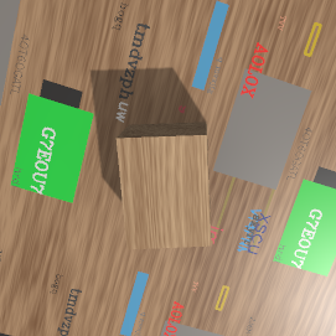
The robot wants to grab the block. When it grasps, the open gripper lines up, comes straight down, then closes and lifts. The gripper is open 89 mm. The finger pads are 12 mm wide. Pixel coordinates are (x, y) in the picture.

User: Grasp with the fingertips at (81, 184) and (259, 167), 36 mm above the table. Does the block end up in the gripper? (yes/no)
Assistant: yes
